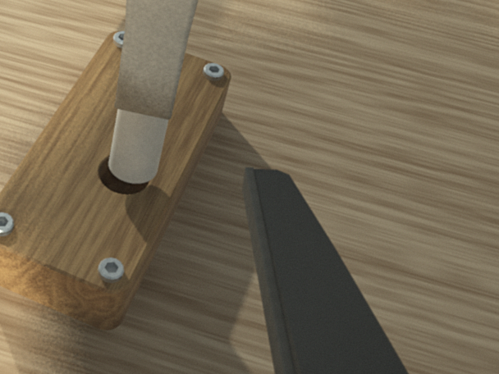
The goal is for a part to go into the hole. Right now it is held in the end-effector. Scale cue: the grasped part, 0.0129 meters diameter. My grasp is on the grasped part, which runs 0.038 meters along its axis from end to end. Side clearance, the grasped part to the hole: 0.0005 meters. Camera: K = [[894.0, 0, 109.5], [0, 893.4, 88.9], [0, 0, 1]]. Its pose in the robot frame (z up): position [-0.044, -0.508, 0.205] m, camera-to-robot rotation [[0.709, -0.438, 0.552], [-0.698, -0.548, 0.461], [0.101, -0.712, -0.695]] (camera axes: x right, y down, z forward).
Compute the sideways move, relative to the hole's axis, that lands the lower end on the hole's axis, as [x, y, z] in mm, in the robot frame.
[0.0, 2.3, 0.0]

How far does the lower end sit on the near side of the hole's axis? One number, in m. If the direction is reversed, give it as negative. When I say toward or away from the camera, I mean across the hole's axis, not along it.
0.001

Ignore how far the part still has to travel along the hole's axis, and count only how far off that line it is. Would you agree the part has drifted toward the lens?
Yes

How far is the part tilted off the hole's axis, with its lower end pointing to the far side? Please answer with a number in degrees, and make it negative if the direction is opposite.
-6

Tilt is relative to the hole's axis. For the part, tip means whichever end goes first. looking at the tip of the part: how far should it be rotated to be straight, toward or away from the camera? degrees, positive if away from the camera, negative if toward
+6°
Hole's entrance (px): (124, 173)
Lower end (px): (133, 166)
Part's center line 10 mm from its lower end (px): (138, 137)
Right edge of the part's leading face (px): (157, 170)
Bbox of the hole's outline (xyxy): [98, 153, 150, 193]
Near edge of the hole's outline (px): (121, 193)
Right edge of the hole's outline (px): (150, 177)
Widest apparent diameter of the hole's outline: 52 px
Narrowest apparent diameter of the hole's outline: 39 px
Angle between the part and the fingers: 8°
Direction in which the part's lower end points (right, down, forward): [-0.13, 0.78, 0.62]
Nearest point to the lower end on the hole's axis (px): (126, 160)
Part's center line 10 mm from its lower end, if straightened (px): (137, 140)
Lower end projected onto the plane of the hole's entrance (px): (130, 178)
